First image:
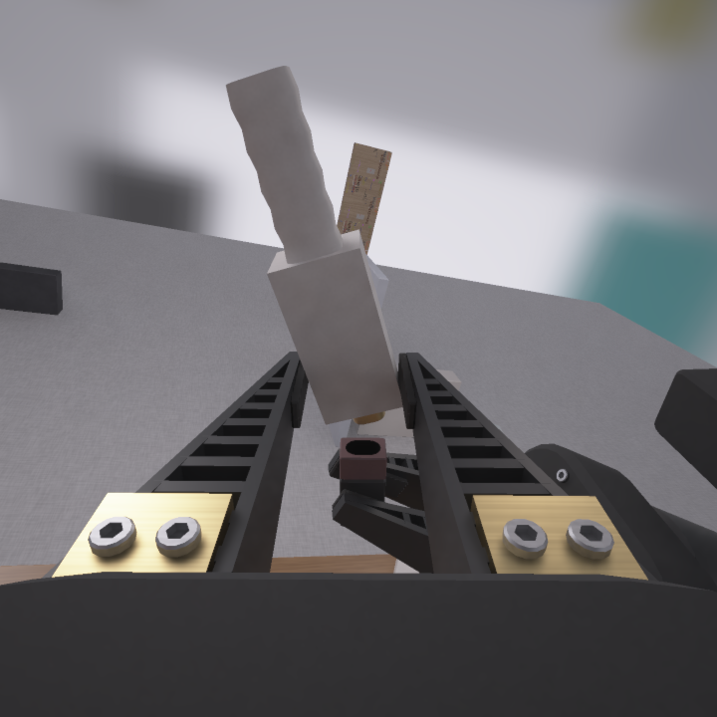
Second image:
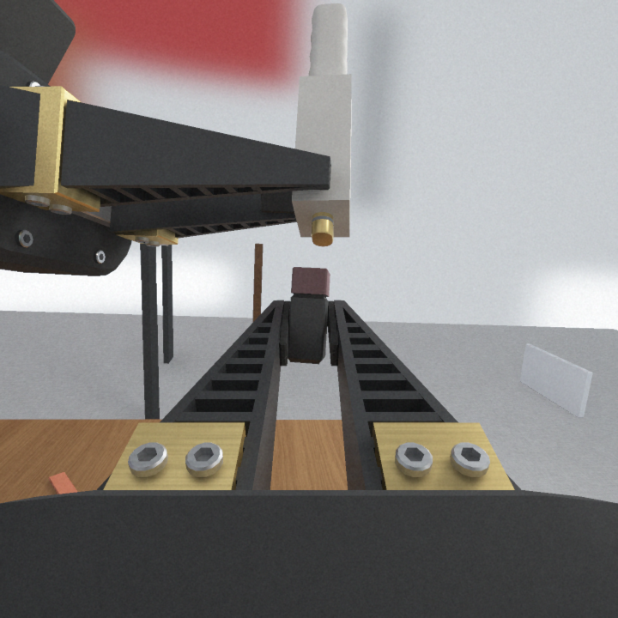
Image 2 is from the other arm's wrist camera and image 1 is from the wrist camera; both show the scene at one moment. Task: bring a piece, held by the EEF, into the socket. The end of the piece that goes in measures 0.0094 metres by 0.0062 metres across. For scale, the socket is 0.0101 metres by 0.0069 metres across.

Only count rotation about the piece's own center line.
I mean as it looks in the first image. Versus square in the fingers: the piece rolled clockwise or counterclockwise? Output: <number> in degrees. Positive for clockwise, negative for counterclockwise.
0
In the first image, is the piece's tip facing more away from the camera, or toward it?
Away
